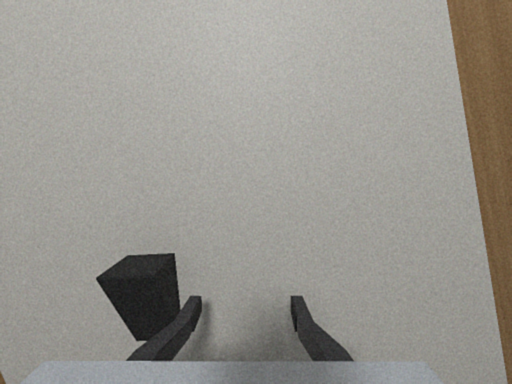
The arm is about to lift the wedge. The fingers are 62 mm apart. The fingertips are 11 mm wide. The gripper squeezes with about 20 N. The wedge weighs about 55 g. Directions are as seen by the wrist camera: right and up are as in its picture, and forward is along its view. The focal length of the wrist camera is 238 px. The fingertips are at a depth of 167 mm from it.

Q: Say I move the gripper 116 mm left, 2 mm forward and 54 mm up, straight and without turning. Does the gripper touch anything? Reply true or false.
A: true
